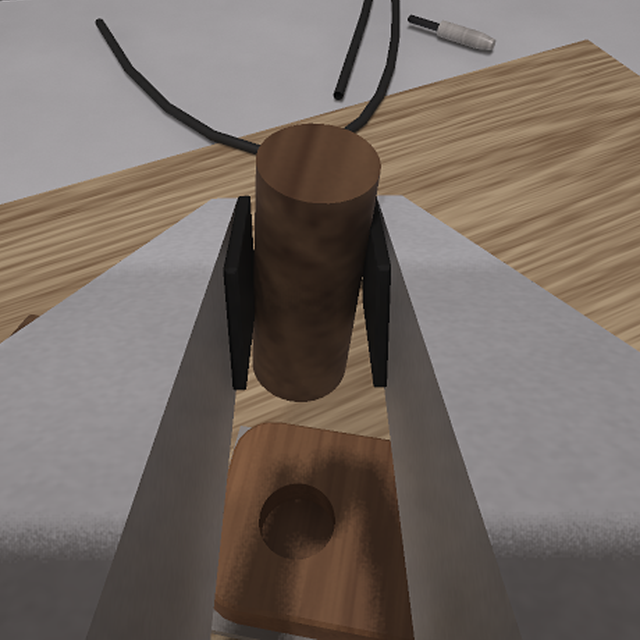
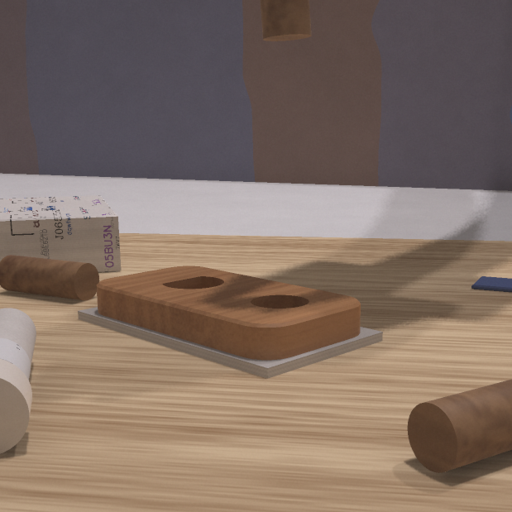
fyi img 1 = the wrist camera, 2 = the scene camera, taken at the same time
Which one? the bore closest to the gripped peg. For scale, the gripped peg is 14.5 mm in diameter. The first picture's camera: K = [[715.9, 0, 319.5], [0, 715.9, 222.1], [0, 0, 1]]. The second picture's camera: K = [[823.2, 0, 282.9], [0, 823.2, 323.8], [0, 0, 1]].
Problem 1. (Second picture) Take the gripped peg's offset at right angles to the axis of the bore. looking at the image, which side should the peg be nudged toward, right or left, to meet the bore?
left
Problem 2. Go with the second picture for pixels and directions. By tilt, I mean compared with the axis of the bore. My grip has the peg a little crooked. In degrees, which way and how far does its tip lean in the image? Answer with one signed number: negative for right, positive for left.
-4°
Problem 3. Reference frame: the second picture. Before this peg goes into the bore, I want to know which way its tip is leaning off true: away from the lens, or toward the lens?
Toward the lens
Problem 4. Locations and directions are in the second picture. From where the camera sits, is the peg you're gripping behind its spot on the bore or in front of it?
Behind
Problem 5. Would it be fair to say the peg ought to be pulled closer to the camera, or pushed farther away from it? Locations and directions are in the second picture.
pulled
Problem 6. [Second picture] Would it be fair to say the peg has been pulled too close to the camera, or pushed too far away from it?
pushed
